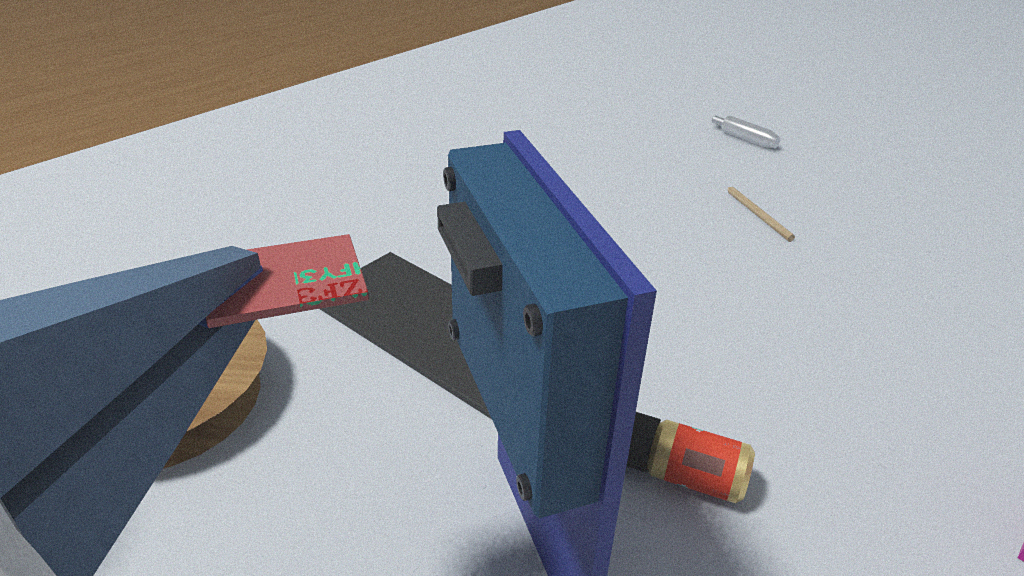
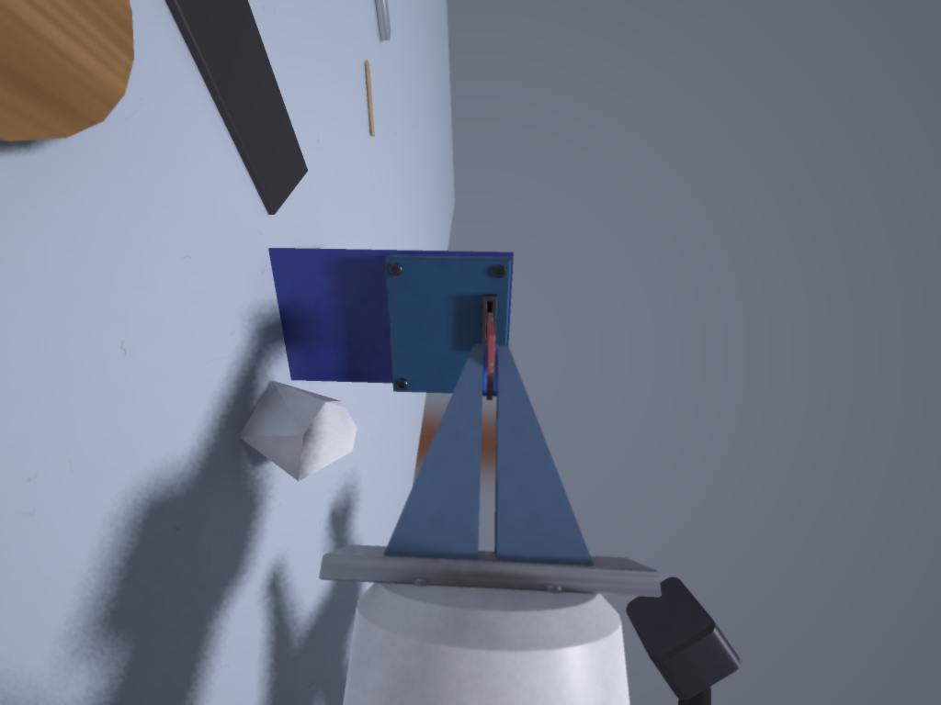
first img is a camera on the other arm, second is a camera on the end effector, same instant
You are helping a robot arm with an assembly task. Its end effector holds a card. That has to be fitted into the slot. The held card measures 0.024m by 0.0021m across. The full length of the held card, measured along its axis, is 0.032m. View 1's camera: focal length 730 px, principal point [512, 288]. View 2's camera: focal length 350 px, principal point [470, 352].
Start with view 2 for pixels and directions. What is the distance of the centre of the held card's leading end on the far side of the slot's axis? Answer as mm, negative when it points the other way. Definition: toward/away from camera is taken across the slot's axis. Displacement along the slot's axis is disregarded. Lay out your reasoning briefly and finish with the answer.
View 2: leading end at [489, 340], slot at [488, 326]
View 1: leading end at [359, 265], slot at [452, 248]
Let g be the gap along the axis, d the offset away from view 2's camera, and s the offset to the right in view 2
s ≈ -0.2 mm
In view 2 it looks 5.9 mm out along the axis: 0.27 g + 0.96 d = 5.9
In view 1 it looks 21.1 mm out along the axis: 0.98 g - 0.18 d - 0.11 s = 21.1
Solving: g = 21.5 mm, d = 0.1 mm
Answer: 0.1
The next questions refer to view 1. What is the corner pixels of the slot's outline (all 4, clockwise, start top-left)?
[439, 217], [467, 273], [467, 282], [439, 227]
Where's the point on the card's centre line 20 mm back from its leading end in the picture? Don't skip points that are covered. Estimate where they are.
[265, 280]
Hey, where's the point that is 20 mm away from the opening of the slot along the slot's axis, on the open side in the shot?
[366, 263]
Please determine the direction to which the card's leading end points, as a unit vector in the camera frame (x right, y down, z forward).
[0.94, -0.17, 0.28]
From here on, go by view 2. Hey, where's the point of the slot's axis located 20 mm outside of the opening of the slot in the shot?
[489, 338]
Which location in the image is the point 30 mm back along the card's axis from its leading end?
[490, 366]
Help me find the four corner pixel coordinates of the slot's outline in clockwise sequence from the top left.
[487, 301], [492, 301], [490, 350], [485, 350]
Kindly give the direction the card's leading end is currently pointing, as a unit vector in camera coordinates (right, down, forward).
[0.03, -0.34, 0.94]
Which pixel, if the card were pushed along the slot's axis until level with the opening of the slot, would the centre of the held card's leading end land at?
[488, 326]
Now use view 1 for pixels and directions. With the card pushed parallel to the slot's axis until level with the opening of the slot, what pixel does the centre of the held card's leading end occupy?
[452, 249]
